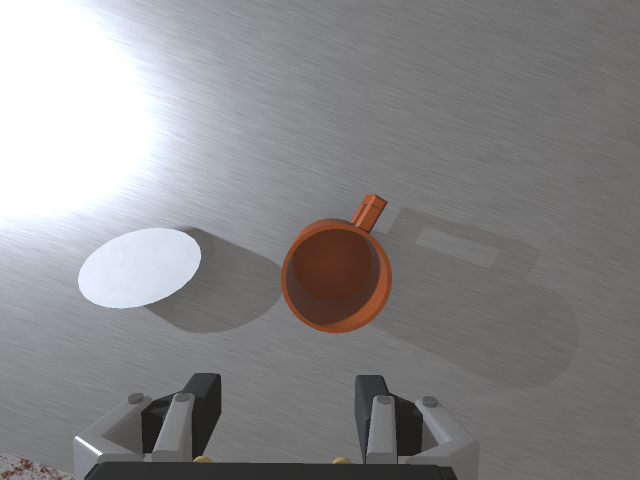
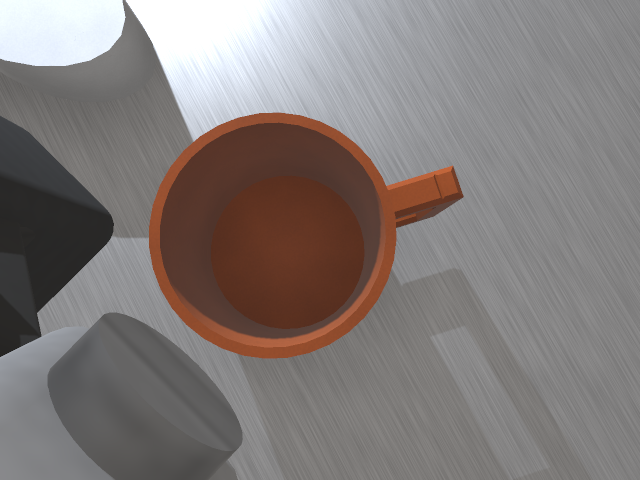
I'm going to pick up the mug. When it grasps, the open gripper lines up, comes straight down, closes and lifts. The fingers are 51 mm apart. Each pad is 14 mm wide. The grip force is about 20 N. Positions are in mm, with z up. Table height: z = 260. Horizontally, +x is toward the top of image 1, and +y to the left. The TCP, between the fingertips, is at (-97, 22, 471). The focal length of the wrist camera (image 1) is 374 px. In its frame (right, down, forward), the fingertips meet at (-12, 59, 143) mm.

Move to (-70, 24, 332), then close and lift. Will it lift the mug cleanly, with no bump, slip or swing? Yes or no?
Yes
